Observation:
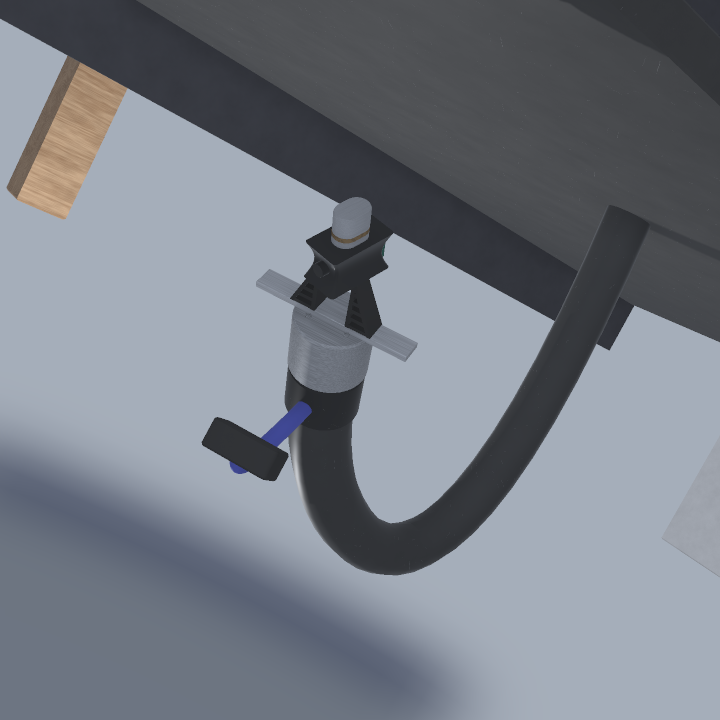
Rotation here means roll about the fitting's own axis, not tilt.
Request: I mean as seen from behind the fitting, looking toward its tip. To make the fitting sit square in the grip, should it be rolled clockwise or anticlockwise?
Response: Clockwise
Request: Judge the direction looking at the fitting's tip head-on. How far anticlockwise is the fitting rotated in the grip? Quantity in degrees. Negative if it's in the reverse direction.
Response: -18
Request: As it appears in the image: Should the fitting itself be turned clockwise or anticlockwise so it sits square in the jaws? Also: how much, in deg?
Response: 18 deg anticlockwise
